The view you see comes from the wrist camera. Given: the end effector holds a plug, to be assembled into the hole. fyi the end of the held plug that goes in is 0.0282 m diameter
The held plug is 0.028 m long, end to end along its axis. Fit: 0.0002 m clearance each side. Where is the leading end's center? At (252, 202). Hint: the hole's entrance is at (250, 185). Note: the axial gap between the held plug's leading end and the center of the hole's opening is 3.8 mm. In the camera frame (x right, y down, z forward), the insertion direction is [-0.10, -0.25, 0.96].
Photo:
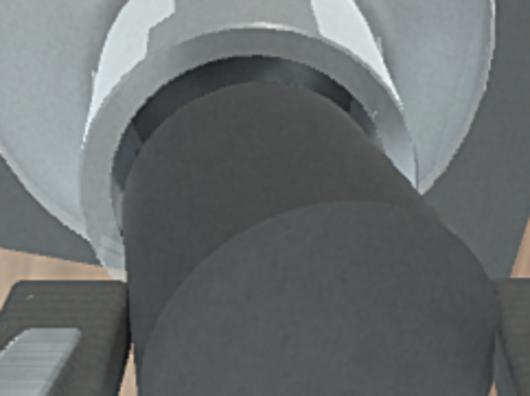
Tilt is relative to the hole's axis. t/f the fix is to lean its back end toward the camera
true

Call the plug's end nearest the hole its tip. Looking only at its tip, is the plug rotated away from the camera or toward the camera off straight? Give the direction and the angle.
Toward the camera, 3°

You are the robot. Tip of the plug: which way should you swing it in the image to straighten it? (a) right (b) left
a

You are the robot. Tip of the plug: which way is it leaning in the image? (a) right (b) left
b
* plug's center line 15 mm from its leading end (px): (287, 281)
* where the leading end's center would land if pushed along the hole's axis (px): (250, 185)
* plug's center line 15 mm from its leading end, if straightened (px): (259, 278)
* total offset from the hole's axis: 0.0 mm
